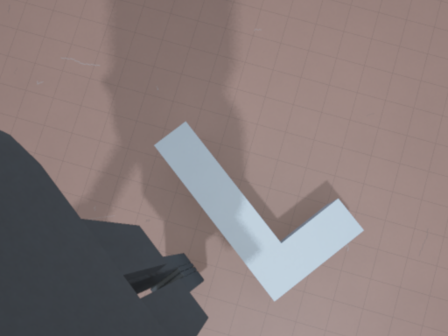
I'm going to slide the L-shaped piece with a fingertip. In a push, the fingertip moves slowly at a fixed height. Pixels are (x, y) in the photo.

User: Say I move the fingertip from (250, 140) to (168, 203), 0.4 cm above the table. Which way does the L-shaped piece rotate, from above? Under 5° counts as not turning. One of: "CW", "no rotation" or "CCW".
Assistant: CCW
